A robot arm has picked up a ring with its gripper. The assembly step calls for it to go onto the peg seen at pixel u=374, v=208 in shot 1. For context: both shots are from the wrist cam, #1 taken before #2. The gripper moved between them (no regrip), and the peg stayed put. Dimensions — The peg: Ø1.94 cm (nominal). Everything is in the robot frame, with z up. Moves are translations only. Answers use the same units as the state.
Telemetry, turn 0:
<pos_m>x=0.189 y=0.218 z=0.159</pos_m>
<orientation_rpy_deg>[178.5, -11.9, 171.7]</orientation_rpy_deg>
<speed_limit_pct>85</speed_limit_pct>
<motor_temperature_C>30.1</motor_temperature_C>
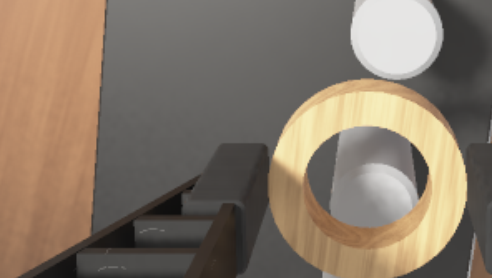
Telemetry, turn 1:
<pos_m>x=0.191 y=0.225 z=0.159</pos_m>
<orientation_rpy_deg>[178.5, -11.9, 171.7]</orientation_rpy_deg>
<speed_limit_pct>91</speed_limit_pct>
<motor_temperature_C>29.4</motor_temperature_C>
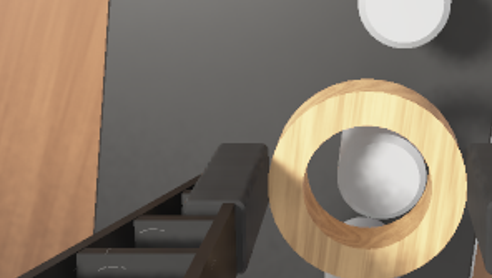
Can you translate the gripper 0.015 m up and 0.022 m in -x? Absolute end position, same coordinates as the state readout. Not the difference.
x=0.169 y=0.225 z=0.174
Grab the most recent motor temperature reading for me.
29.4 C
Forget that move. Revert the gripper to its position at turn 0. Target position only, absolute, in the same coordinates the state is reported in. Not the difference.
x=0.189 y=0.218 z=0.159
